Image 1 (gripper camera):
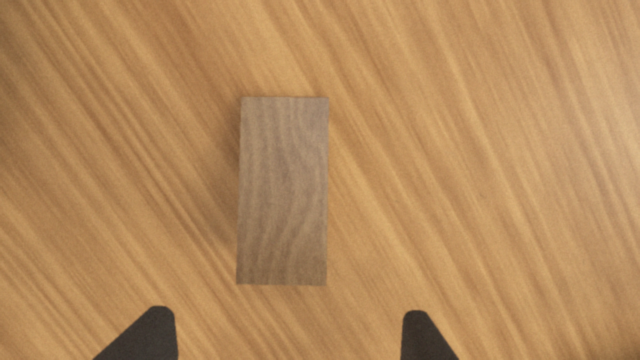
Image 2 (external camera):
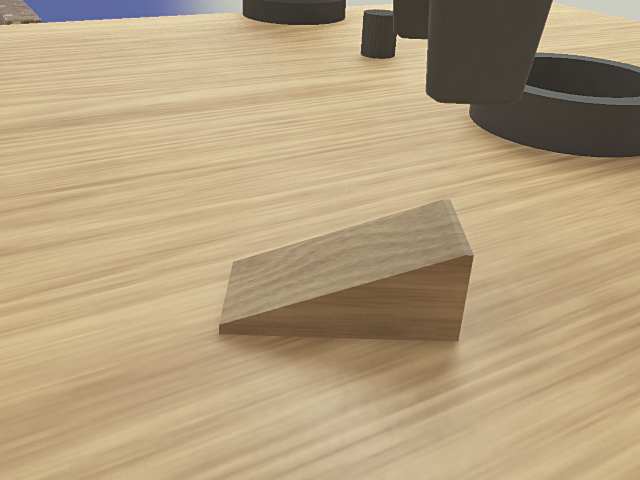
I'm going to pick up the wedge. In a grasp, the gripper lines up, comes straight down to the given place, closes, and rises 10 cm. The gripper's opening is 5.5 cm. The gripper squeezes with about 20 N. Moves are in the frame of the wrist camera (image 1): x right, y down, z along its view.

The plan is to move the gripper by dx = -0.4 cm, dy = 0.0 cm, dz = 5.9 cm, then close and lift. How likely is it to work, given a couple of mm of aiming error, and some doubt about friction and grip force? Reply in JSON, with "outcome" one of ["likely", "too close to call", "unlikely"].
{"outcome": "too close to call"}

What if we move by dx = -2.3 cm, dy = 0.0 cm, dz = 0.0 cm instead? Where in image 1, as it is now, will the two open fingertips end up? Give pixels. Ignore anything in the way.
[82, 335] and [305, 339]
